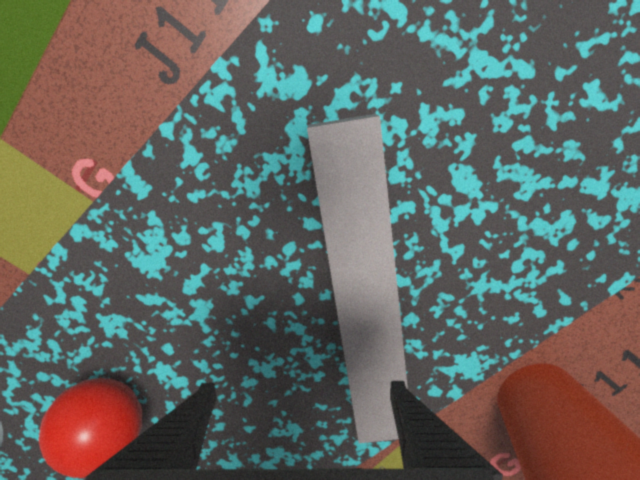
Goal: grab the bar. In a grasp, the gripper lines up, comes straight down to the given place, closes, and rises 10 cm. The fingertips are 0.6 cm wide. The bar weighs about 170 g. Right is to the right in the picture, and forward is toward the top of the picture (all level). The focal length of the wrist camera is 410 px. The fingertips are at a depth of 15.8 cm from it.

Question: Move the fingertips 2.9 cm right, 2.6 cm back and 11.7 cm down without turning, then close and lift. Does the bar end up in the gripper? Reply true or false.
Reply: true

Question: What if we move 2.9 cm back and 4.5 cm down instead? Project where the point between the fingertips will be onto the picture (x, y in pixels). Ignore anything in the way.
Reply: (307, 374)

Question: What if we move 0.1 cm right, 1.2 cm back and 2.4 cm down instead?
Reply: (308, 373)

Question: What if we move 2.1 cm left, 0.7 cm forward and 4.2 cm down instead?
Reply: (262, 314)

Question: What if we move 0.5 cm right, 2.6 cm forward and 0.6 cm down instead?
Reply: (315, 322)

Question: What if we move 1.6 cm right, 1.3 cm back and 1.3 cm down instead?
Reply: (342, 393)

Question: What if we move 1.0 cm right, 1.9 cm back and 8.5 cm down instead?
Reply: (327, 315)

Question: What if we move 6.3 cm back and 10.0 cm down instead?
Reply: (311, 360)

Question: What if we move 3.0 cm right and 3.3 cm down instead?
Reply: (371, 339)
